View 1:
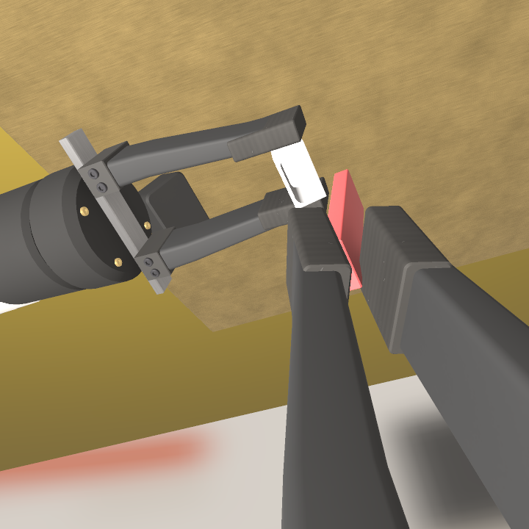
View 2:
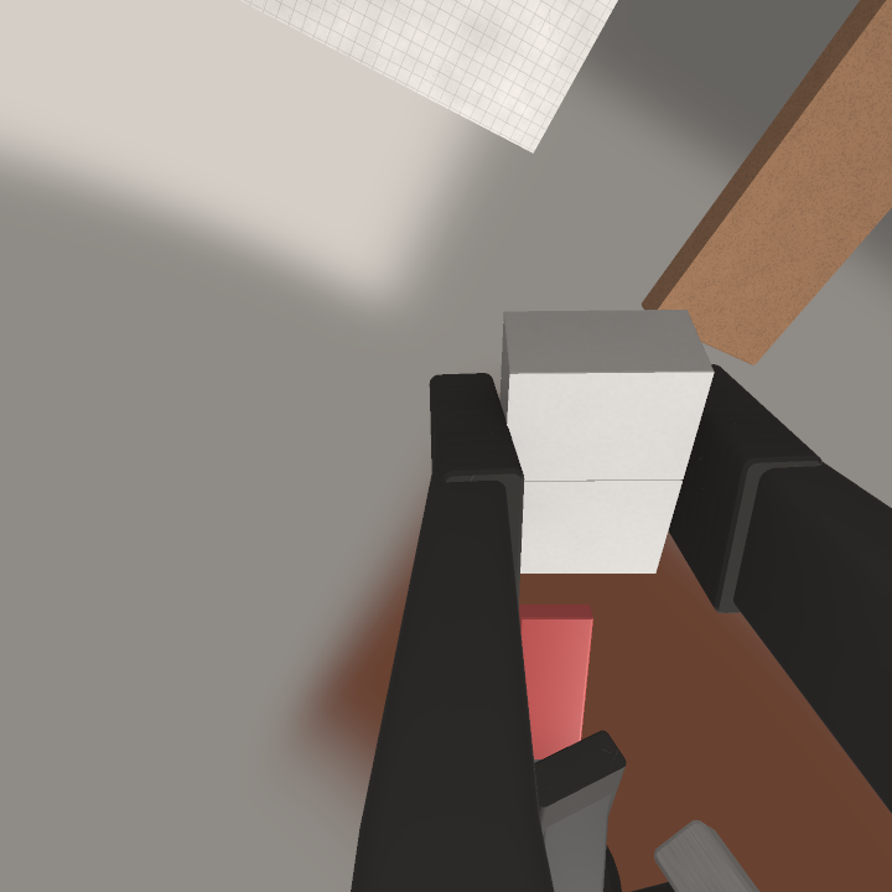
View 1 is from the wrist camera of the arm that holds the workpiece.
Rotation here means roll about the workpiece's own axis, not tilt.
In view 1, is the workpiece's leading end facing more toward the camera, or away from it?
away

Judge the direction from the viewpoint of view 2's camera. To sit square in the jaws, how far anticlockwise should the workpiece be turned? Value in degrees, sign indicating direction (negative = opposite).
27
